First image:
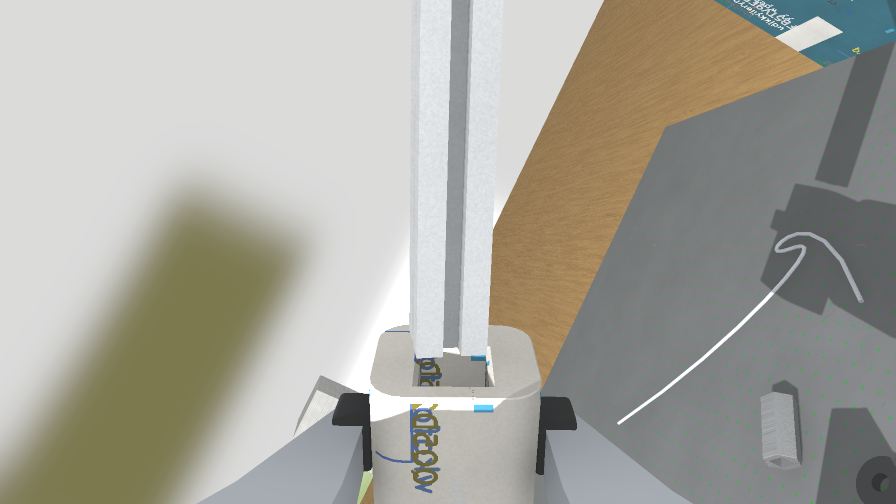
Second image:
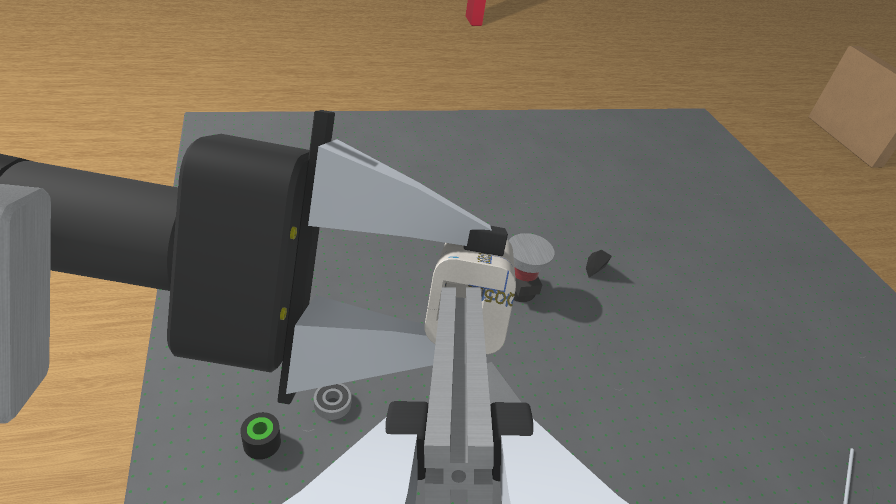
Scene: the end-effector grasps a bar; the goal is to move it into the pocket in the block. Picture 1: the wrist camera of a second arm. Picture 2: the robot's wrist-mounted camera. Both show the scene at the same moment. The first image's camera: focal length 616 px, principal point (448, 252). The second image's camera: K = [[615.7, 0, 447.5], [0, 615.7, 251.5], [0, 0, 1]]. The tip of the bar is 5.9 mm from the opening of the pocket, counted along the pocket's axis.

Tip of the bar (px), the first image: (446, 341)
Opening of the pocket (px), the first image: (453, 365)
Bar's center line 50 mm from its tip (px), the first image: (452, 110)
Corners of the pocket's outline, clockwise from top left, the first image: (420, 348), (486, 348), (489, 384), (417, 383)
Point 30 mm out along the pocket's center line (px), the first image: (455, 238)
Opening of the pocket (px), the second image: (460, 304)
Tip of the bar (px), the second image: (461, 305)
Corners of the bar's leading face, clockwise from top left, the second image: (441, 287), (480, 287), (480, 323), (441, 323)
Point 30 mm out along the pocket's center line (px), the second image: (455, 331)
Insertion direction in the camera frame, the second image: [0.08, -0.23, 0.97]
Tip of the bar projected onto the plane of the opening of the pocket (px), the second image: (461, 301)
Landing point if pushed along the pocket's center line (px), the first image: (446, 364)

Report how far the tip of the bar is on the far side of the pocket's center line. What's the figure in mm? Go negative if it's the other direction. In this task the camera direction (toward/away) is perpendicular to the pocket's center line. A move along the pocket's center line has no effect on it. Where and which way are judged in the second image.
-2

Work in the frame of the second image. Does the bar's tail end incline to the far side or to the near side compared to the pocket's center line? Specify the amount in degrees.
Far side, 0.9°

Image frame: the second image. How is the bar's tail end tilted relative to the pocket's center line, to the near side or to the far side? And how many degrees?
Far side, 0.9°

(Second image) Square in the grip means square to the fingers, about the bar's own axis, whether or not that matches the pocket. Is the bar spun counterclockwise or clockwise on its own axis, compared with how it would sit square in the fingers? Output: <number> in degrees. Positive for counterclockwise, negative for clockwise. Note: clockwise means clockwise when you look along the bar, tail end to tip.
0.0

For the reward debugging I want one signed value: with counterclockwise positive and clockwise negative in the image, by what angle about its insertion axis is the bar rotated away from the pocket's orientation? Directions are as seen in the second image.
9.6°

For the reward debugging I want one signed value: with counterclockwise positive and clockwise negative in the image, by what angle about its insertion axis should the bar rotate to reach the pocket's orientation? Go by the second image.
-9.6°
